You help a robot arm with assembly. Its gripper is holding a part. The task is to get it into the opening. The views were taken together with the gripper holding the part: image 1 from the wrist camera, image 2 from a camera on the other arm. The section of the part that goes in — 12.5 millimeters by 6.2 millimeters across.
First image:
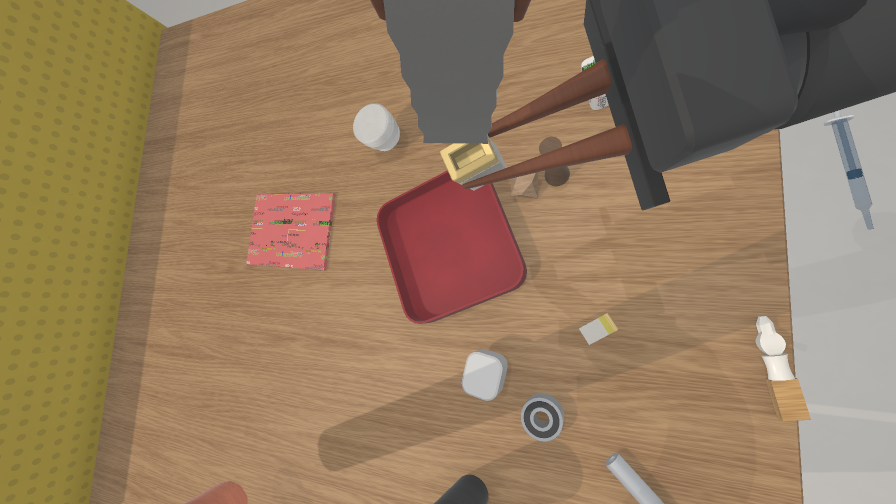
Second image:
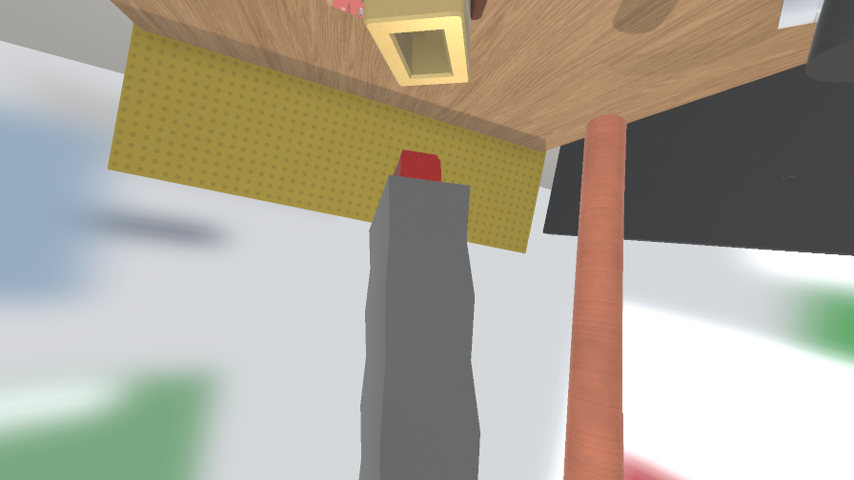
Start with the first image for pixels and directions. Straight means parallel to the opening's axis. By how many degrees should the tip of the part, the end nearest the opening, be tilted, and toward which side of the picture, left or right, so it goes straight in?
17° to the right
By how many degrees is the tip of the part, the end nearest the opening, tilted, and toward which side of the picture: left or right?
17° to the left
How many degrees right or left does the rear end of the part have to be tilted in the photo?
17° left.
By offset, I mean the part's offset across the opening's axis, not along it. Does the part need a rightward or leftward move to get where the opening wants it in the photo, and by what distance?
Leftward, 1.6 mm
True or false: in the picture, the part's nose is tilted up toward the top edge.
False
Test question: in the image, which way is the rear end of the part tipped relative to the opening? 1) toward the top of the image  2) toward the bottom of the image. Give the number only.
1
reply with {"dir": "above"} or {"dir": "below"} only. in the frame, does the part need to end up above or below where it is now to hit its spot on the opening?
{"dir": "below"}
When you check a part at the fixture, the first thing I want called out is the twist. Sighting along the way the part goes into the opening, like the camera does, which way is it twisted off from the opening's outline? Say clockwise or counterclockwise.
clockwise
